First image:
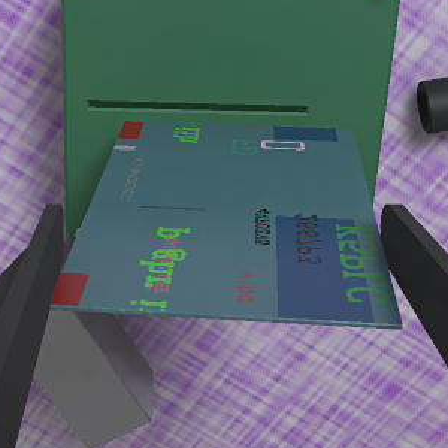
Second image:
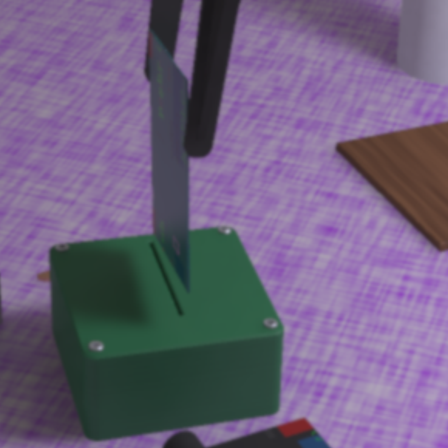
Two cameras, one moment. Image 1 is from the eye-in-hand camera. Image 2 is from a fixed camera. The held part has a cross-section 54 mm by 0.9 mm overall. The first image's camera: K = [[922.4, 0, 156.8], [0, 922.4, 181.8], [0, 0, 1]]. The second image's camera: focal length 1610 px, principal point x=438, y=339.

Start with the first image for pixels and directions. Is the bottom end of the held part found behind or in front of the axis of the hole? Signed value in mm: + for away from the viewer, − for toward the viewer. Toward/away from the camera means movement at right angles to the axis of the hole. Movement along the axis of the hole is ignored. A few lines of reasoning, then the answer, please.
The first image: tip at x=237, y=126, hole at x=197, y=108
The second image: tip at x=170, y=261, hole at x=165, y=276
Let g be the gap along the axis, d the offset away from the first image's camera, and s the offset to the right in the first image
s ≈ 8.9 mm
In the first image it looks 5.4 mm out along the axis: 0.33 g + 0.94 d - 0.05 s = 5.4
In the second image it looks 5.9 mm out along the axis: 0.83 g - 0.23 d - 0.51 s = 5.9
Solving: g = 13.0 mm, d = 1.6 mm
=> 1.6

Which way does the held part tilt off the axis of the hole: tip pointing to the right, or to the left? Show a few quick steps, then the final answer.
Tip at x=237, y=126
50 mm back along its center line: x=230, y=216
If it were straight, that would be at x=257, y=219
The difference has a component of 26.3 px to the left
At about 5.34 px/mm, that's 26.3 / 5.34 = 4.9 mm
Its tail end leans asin(4.9 / 50) = 6° that way, so its tip points to the right
=> Right

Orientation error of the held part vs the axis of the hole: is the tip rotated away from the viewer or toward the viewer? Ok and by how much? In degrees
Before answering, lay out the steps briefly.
Tip at x=237, y=126
50 mm back along its center line: x=230, y=216
If it were straight, that would be at x=257, y=219
The difference has a component of 6.4 px toward the viewer
At about 4.77 px/mm, that's 6.4 / 4.77 = 1.3 mm
Its tail end leans asin(1.3 / 50) = 1° that way, so its tip points away from the viewer
=> Away, 1°

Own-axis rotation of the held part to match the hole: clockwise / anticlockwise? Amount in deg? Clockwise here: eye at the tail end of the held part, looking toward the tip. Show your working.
Across its tip, its midline runs from x=130, y=122 to x=346, y=130
Matched to the hole, that would run from x=130, y=120 to x=346, y=133
So it's rolled about 1° anticlockwise
=> Clockwise, 1°

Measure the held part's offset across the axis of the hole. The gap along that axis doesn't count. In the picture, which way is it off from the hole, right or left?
right

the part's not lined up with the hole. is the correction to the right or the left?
to the left
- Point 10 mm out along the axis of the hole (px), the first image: x=198, y=121
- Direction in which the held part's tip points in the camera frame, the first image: [0.11, -0.39, 0.91]
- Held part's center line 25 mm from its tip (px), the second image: x=169, y=204
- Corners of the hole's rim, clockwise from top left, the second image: x=149, y=242, x=152, y=242, x=182, y=313, x=178, y=313
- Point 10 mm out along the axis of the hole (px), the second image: x=165, y=255
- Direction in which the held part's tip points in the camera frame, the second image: [-0.07, 0.86, 0.50]
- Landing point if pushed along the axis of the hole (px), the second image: x=170, y=289
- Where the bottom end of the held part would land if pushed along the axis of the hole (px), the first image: x=233, y=108

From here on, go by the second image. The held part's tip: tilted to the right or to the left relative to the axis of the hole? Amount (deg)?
Right, 1°

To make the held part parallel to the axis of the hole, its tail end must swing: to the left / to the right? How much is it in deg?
Right, 1°
